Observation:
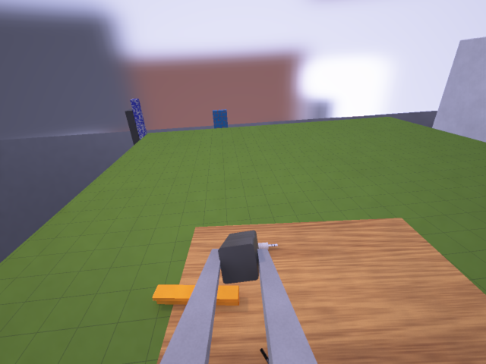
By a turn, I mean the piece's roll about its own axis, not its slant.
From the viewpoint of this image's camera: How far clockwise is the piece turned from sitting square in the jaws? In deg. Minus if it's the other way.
-10

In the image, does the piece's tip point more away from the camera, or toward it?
away
